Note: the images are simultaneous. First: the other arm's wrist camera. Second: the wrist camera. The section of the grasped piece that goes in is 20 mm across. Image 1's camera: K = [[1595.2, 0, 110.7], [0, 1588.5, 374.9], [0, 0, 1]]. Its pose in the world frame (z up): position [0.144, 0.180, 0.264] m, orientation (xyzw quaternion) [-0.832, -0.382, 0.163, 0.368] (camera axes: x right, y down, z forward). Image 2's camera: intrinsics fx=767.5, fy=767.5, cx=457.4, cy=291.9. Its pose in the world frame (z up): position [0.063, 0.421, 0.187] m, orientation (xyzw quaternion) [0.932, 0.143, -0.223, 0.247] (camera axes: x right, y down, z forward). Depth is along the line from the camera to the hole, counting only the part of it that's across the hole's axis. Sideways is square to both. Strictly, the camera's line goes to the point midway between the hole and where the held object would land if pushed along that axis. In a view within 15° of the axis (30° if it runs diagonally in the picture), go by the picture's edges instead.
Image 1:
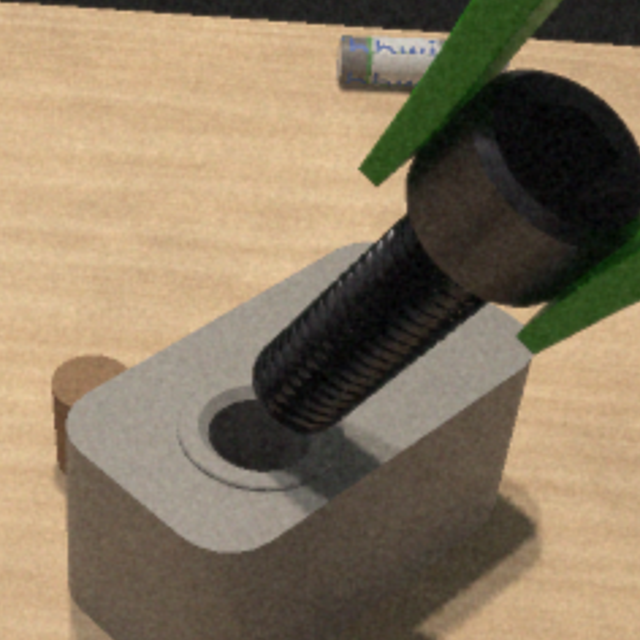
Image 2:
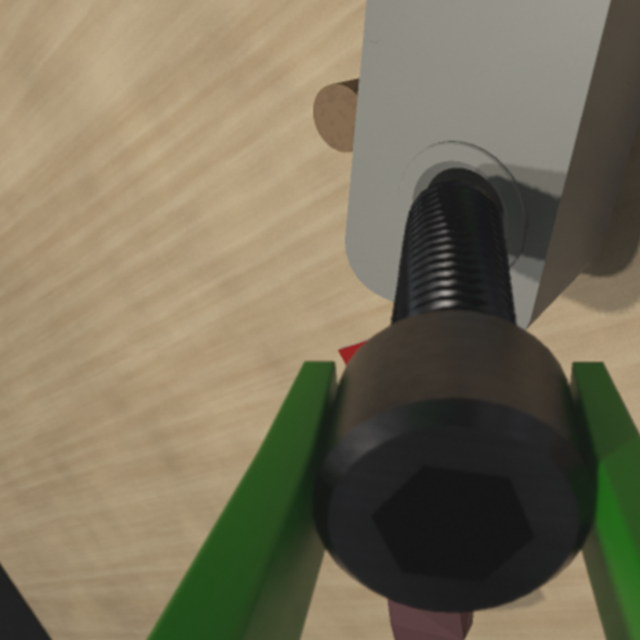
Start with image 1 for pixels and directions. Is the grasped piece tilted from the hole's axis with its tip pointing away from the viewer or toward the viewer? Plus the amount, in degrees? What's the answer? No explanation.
away, 16°
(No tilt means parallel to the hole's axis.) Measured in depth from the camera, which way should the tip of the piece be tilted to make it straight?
Toward the camera
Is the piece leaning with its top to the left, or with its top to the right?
Top to the right
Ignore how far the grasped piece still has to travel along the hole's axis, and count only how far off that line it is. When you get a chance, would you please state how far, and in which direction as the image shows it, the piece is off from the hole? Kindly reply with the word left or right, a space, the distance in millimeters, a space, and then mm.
right 6 mm
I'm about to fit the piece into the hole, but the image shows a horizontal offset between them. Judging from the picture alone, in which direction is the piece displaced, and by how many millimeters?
Right, 6 mm.
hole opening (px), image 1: (260, 427)
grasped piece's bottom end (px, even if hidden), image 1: (296, 389)
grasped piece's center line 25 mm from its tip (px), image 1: (364, 329)
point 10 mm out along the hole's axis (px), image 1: (264, 389)
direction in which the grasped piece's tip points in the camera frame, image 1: [-0.38, 0.42, 0.82]
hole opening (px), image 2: (458, 214)
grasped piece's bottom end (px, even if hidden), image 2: (454, 224)
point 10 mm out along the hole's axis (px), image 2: (435, 229)
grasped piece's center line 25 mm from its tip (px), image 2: (454, 280)
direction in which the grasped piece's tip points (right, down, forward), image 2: [0.00, -0.47, 0.88]
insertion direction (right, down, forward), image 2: [0.49, -0.40, 0.78]
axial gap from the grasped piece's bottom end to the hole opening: 11 mm
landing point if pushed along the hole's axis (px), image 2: (479, 207)
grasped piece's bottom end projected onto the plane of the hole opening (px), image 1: (290, 431)
